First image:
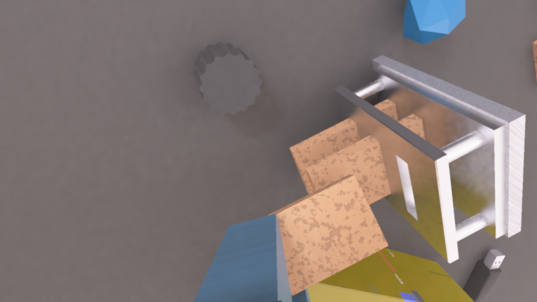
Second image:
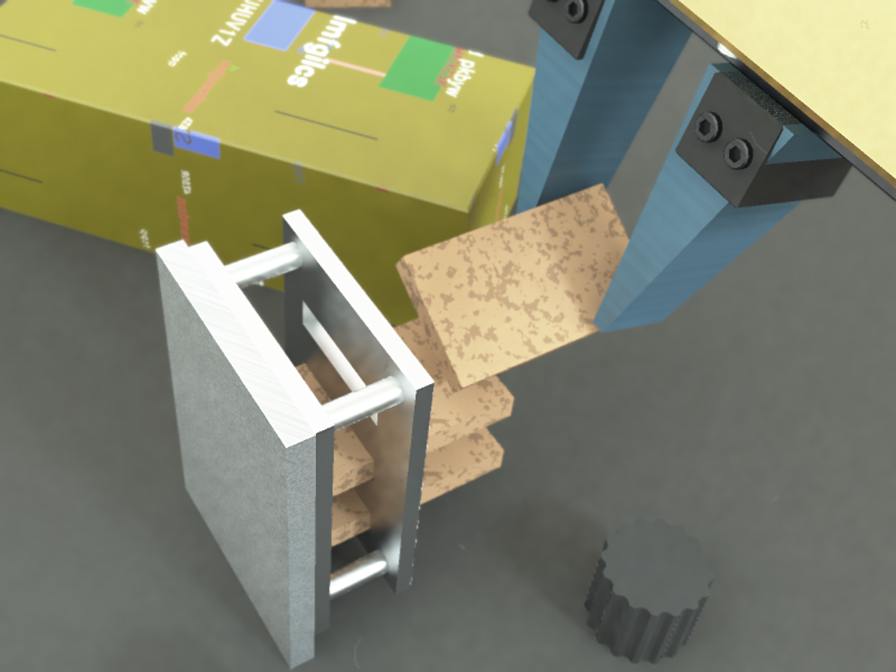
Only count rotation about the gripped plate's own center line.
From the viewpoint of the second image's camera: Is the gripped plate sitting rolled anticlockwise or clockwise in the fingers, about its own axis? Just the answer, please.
clockwise
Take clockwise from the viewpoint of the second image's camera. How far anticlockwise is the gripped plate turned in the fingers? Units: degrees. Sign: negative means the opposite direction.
-31
